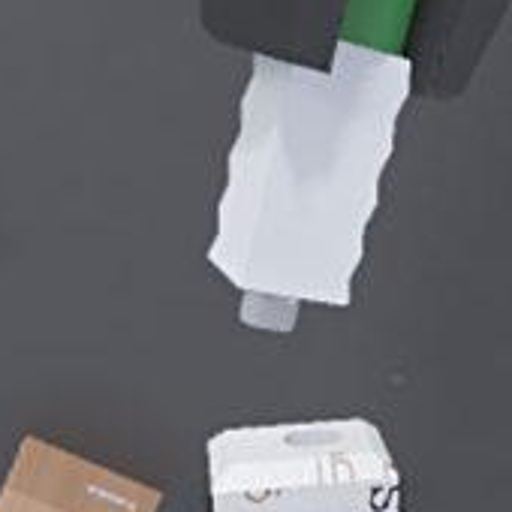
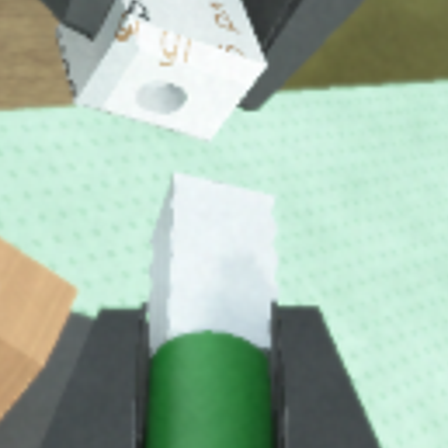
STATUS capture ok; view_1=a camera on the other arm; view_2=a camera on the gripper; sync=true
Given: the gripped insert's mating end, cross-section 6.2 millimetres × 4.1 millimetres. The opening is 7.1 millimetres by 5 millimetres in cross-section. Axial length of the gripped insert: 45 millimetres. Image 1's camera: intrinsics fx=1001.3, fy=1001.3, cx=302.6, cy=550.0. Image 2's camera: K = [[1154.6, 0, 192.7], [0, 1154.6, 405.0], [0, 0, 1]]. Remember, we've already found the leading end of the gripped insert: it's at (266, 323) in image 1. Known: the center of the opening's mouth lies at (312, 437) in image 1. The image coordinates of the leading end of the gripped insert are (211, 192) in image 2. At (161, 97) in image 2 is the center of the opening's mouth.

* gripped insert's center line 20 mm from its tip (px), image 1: (312, 137)
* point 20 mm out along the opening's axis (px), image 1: (305, 267)
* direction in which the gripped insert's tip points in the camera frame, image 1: [-0.26, 0.86, 0.45]
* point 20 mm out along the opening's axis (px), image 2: (199, 216)
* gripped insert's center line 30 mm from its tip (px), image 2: (210, 374)
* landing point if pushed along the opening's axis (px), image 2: (185, 113)
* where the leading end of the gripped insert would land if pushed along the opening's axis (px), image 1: (273, 436)
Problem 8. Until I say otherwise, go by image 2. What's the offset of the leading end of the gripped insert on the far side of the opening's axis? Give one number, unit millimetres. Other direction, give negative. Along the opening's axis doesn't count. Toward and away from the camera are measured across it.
4.1
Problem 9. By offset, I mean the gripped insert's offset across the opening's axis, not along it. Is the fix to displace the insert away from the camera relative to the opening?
No
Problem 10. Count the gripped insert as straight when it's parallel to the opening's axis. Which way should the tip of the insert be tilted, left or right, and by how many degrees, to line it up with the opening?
Left, 12 degrees
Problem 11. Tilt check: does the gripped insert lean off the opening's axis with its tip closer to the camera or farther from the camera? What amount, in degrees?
farther, 12°
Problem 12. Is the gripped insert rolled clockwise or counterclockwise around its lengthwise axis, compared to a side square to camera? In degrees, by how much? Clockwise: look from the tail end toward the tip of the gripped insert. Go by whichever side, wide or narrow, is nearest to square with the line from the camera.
clockwise, 16°
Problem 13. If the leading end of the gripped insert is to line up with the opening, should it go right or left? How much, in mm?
left, 2.3 mm
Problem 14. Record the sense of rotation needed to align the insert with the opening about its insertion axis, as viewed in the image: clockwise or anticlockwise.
clockwise
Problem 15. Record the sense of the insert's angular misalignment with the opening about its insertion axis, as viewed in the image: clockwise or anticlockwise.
anticlockwise
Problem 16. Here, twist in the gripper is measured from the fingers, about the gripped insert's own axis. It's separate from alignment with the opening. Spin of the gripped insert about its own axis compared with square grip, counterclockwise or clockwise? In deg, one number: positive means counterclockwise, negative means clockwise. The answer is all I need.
-17
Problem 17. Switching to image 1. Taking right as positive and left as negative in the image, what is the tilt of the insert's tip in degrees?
-17°
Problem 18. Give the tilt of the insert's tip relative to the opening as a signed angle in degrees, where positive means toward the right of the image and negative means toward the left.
-17°
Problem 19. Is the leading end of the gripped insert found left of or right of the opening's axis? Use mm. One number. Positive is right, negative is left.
-4.6
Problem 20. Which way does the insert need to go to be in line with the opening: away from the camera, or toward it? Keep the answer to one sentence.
It needs to go toward the camera.
